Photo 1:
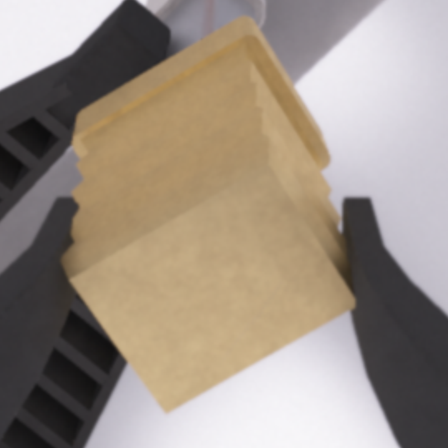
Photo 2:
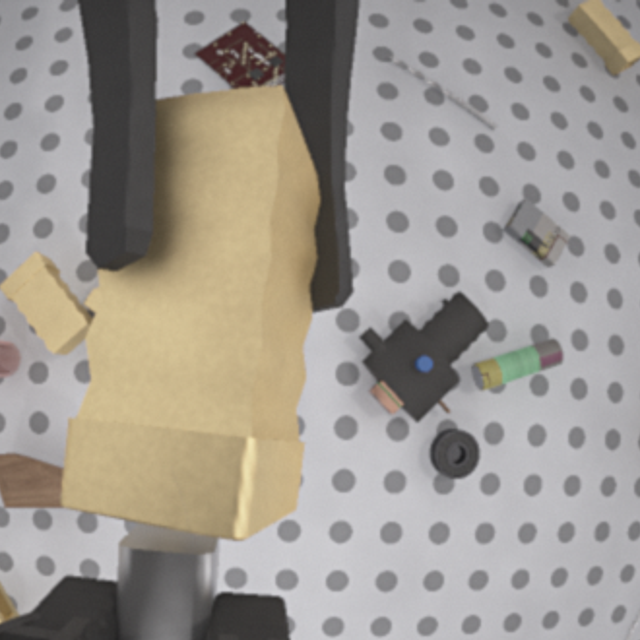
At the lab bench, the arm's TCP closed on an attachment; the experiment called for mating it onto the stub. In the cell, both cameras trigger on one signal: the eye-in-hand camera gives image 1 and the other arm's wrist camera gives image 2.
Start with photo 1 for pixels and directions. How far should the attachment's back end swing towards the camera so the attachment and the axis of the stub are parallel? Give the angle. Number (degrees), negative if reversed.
0

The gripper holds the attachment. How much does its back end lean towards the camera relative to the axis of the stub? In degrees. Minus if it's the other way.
0

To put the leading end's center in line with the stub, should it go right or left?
left

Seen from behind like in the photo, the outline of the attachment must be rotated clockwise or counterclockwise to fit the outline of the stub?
counterclockwise

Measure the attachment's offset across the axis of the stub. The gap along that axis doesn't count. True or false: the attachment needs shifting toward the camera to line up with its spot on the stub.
True

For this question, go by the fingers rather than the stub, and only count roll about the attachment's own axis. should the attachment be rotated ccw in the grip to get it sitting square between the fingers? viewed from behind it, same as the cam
no

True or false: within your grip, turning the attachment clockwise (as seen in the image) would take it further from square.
False
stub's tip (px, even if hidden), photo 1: x=195, y=101
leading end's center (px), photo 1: x=200, y=126
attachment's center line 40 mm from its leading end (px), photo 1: x=212, y=257
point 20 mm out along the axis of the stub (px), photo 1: x=191, y=153
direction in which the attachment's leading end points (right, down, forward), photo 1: [-0.08, -0.27, 0.96]
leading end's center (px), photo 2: x=192, y=509
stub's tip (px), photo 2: x=174, y=534
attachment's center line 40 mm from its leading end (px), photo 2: x=229, y=190
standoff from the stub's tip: 3.5 mm
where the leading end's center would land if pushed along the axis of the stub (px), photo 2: x=191, y=537
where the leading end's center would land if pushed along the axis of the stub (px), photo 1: x=201, y=117
